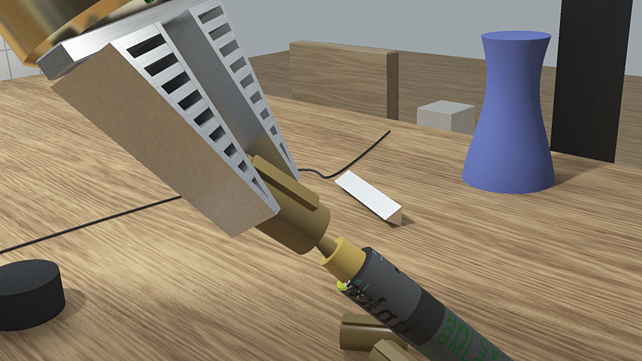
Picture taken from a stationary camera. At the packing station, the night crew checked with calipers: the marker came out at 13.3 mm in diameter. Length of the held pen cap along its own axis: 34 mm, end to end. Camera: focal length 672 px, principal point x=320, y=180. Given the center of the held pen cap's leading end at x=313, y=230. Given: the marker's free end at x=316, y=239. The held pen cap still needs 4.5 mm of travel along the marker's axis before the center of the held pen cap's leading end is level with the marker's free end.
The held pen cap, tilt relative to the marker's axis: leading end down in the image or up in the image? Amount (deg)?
up, 5.0°

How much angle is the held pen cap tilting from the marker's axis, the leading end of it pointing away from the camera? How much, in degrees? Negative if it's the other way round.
+9.3

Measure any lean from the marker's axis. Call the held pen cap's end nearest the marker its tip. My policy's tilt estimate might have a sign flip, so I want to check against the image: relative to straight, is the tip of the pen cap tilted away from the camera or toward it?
The tip is tilted away from the camera.

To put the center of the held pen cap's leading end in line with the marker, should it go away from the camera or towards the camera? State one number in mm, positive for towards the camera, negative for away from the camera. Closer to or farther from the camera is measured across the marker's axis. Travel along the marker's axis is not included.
-6.5

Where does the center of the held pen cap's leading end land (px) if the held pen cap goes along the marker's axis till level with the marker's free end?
x=323, y=238

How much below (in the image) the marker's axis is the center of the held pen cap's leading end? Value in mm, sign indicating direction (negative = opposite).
-1.4

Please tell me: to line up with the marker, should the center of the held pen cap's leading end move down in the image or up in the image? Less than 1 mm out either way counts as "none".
down

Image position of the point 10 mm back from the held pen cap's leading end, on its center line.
x=289, y=215

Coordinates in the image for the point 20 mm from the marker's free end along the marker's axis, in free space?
x=271, y=204

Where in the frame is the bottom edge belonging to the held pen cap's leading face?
x=298, y=254
